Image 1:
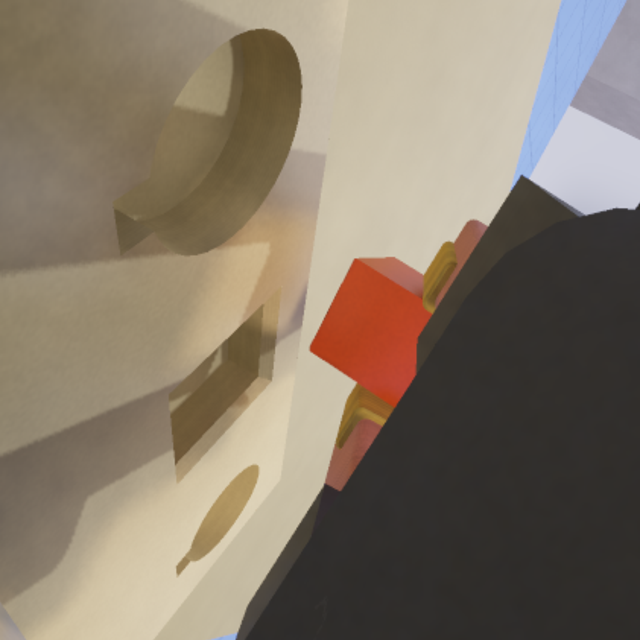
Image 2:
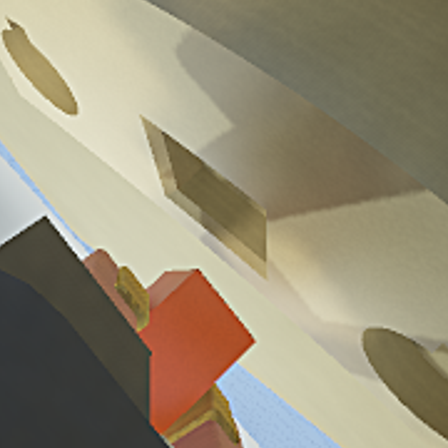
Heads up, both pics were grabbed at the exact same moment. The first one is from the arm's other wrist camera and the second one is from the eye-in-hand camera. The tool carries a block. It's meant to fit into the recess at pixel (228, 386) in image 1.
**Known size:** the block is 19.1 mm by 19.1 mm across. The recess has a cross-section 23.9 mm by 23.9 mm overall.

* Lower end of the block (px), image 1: (352, 300)
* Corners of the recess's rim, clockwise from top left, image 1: (178, 393), (273, 300), (266, 381), (184, 471)
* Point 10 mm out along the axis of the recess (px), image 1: (276, 415)
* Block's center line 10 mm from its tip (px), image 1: (395, 327)
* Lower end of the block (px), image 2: (210, 303)
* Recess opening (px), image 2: (208, 201)
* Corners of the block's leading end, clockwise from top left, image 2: (169, 271), (199, 269), (255, 339), (219, 332)
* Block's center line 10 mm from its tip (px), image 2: (176, 335)
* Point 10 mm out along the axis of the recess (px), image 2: (167, 239)
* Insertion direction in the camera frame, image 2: [0.71, -0.70, 0.07]
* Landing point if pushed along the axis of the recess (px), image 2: (236, 277)
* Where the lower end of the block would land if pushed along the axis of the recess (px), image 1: (316, 280)
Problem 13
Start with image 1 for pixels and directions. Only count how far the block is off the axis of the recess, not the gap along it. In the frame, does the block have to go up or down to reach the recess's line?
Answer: It has to go down in the frame.
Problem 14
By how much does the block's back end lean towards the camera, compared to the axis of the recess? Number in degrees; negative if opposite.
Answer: 3
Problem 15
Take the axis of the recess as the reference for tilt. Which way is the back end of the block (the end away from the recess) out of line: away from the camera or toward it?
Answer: Toward it
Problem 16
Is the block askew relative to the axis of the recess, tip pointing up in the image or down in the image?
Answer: Up
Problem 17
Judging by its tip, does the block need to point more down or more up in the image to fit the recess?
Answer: down
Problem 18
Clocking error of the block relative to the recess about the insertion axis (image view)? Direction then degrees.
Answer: CW 34 deg
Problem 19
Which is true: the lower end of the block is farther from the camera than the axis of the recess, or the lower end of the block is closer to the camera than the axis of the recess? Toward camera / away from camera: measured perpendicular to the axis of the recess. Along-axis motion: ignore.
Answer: Farther
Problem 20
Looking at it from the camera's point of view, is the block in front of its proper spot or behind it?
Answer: behind
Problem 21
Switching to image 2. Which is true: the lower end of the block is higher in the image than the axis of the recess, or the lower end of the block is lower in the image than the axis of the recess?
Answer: Lower
